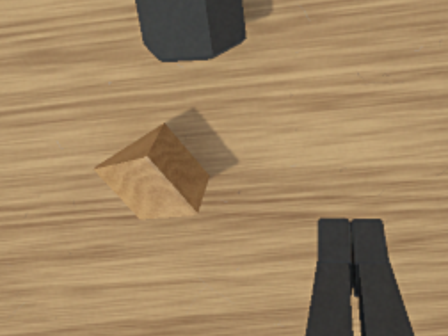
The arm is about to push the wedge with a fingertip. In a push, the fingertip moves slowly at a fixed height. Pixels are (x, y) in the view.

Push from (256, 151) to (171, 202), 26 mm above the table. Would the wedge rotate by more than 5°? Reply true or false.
true
